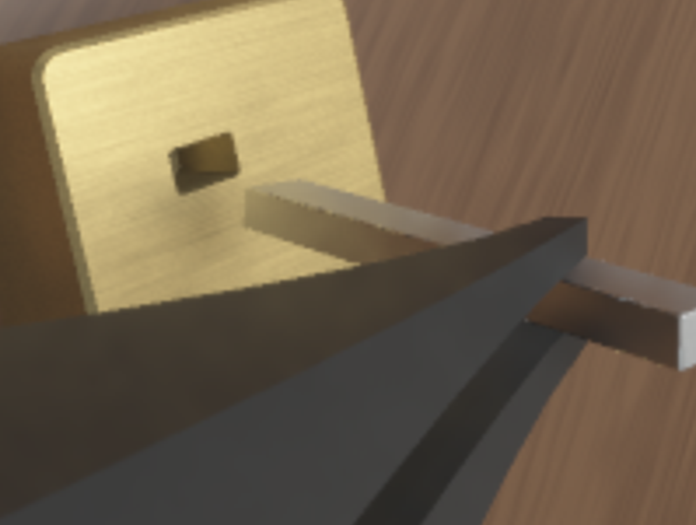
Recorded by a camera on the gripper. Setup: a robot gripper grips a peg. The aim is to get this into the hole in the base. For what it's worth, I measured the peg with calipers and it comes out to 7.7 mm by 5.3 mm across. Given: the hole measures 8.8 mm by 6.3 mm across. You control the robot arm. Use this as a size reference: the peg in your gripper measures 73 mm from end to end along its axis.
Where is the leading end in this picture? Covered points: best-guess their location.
[271, 202]
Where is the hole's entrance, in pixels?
[205, 162]
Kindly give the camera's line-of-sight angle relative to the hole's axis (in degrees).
28
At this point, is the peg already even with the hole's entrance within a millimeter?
no
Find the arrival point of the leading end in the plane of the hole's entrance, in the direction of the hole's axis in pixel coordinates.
[223, 198]
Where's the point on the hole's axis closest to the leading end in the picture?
[253, 165]
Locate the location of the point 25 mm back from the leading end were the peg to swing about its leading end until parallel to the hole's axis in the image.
[391, 213]
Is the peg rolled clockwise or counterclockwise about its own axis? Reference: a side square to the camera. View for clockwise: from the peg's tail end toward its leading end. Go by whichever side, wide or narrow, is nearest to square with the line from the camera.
counterclockwise
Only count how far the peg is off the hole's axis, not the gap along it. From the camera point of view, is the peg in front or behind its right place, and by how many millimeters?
Behind, 3.3 mm
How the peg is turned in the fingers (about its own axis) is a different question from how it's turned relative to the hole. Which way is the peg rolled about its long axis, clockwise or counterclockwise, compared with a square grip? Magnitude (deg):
0°
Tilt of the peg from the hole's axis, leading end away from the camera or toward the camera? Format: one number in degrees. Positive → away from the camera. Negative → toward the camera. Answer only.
-2
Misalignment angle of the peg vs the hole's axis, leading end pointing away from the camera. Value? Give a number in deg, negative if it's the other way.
-2
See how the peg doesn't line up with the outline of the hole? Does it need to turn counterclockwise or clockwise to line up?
counterclockwise
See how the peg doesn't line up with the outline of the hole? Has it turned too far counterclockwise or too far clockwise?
clockwise
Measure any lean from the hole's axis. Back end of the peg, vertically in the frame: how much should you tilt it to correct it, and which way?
7°, up
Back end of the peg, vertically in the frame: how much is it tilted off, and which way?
7°, down
